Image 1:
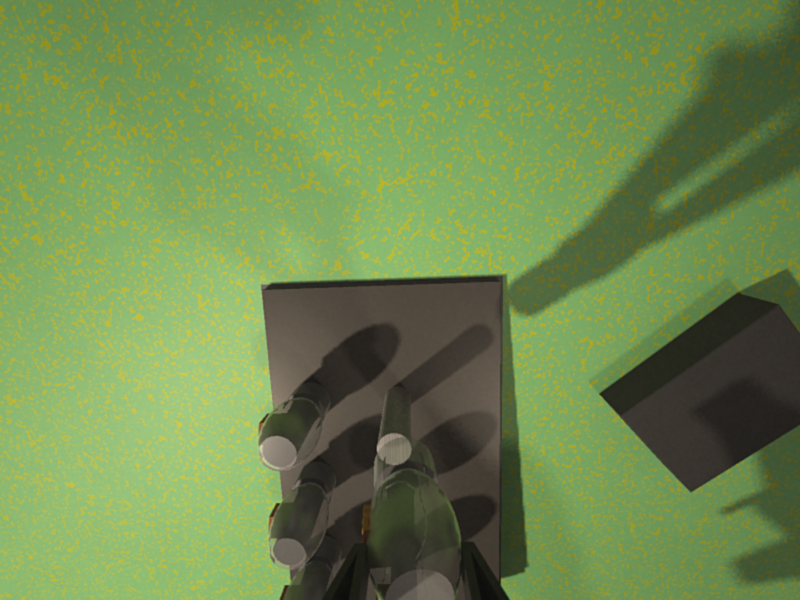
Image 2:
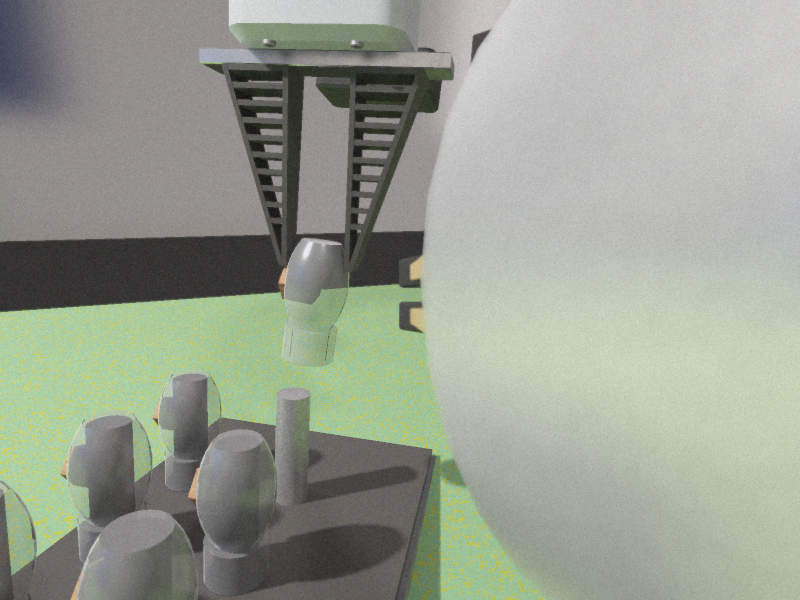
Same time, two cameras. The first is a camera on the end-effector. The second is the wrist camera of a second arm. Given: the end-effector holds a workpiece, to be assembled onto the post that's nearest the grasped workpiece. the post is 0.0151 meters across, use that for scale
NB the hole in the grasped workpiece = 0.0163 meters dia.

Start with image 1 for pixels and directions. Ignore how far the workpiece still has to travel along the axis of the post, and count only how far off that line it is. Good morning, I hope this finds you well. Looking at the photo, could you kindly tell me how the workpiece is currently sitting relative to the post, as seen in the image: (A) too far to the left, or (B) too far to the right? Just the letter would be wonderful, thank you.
B
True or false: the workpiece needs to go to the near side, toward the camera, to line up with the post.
False
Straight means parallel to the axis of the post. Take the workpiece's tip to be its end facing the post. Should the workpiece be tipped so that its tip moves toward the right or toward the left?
Its tip should move toward the right.
